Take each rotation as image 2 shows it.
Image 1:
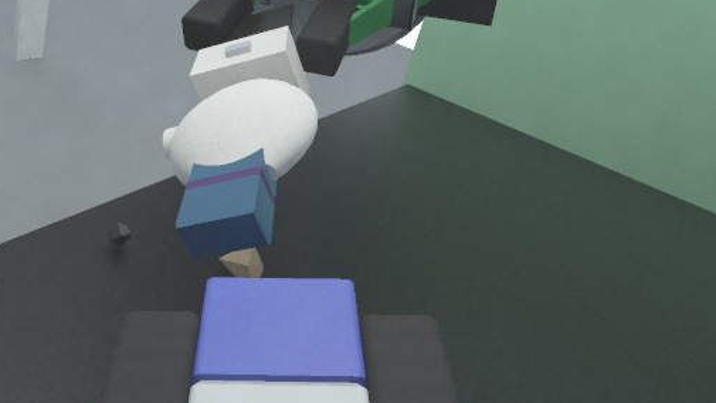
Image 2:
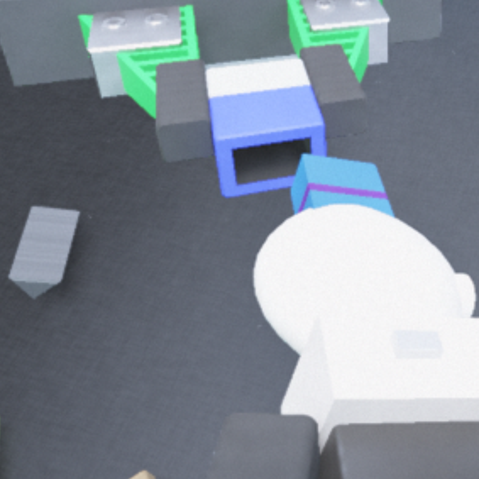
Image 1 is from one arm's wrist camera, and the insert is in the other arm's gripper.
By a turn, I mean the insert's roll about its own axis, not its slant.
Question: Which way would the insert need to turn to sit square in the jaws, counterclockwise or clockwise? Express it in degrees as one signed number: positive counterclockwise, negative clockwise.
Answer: 19
